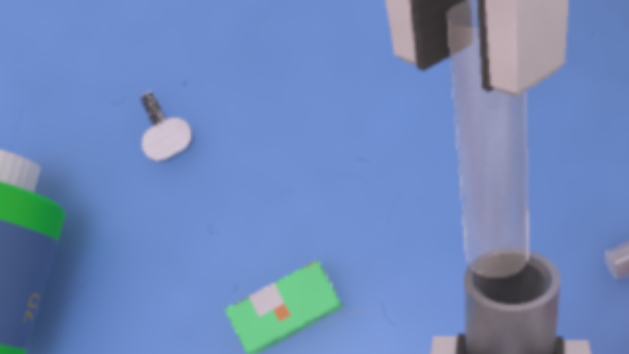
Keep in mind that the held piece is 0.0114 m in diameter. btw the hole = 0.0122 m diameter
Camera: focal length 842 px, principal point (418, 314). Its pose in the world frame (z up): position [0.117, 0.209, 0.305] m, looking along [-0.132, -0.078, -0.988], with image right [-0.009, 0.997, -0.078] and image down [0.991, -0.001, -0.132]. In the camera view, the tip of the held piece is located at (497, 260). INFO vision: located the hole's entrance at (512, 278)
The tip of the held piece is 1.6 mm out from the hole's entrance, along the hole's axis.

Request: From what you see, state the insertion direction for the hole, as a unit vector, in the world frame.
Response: [0.64, 0.00, -0.77]
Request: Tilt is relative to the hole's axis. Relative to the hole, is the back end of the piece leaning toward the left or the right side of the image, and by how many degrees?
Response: Toward the left side, 2.7 degrees
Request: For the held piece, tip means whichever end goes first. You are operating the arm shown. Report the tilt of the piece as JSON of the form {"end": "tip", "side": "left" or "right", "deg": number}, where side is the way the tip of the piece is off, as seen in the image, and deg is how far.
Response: {"end": "tip", "side": "right", "deg": 2.7}
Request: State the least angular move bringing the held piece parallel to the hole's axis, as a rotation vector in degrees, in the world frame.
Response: [-2, 2, -2]
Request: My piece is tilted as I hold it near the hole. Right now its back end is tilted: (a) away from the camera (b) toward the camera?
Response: a
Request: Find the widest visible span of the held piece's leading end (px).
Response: 56 px
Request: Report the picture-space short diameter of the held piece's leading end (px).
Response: 34 px
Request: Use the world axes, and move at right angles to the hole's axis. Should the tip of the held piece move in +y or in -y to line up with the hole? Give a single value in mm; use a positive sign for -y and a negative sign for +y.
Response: -3
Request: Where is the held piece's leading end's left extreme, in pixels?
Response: (469, 260)
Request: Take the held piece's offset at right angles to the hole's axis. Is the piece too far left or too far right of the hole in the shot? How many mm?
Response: Left, 3 mm
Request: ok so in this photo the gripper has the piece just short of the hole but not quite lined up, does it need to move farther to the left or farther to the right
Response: farther to the right
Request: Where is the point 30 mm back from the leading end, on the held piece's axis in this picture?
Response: (490, 109)
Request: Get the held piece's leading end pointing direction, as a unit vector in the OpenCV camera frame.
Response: [0.10, 0.76, 0.65]
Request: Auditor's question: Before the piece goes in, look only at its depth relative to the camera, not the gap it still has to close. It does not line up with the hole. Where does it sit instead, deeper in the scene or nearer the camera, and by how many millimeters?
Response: Deeper in the scene, 3 mm
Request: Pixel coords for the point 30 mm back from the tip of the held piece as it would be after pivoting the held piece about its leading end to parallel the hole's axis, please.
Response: (499, 112)
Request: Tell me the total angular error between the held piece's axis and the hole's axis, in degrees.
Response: 3.3°
